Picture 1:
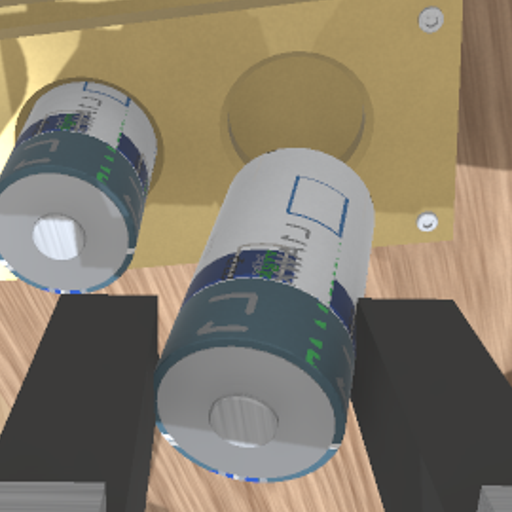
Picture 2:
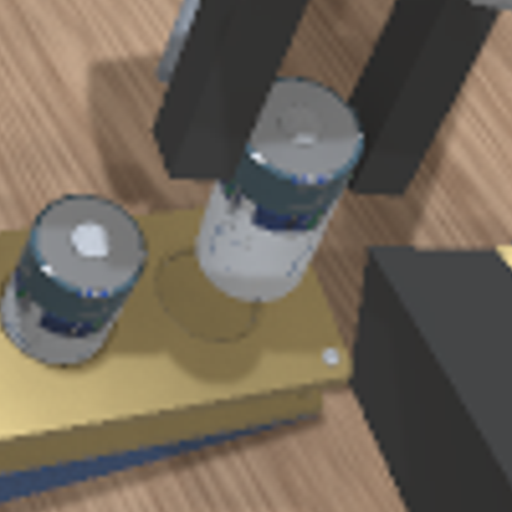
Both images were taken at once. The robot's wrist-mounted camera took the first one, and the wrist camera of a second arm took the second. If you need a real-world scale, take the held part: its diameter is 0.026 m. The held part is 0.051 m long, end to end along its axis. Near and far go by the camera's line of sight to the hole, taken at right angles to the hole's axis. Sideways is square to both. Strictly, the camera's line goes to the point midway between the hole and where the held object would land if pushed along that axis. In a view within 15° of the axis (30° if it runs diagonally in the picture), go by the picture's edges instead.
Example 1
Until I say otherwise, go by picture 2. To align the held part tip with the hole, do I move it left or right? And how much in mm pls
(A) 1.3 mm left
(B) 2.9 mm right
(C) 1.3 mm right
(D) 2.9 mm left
D
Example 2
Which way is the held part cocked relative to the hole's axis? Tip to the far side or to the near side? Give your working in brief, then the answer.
Tip at (251,252)
50 mm back along its center line: (300,127)
If it were straight, that would be at (339,125)
The difference has a component of 20.0 px to the near side
At about 3.54 px/mm, that's 20.0 / 3.54 = 5.6 mm
Its tail end leans asin(5.6 / 50) = 6° that way, so its tip points to the far side
So: far side
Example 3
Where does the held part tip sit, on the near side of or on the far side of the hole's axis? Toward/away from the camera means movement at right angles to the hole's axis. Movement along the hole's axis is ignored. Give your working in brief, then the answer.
Picture 2: tip at (251,252), hole at (211,288)
Picture 1: tip at (299,215), hole at (296,127)
Let g be the gap along the axis, d the offset away from picture 2's camera, and s the offset to the right in picture 2
s ≈ 2.9 mm
In picture 2 it looks 12.1 mm out along the axis: 0.59 g + 0.81 d - 0.01 s = 12.1
In picture 1 it looks 14.8 mm out along the axis: 0.44 g - 0.61 d + 0.66 s = 14.8
Solving: g = 24.9 mm, d = -3.2 mm
So: near side
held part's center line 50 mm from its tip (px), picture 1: (244,417)
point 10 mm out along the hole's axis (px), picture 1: (297,151)
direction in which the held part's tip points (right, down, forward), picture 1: [0.20, -0.63, 0.75]
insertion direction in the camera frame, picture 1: [0.04, -0.64, 0.77]
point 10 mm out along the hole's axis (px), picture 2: (225,268)
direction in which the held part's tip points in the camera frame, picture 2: [-0.06, 0.46, 0.89]
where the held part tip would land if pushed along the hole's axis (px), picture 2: (215,304)
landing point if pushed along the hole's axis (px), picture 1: (295,147)
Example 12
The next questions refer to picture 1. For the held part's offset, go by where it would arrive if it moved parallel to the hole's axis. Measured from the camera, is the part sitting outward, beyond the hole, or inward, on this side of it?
Outward
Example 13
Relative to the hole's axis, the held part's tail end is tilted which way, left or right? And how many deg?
left, 10°
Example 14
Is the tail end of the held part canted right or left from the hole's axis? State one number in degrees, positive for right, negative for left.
-10
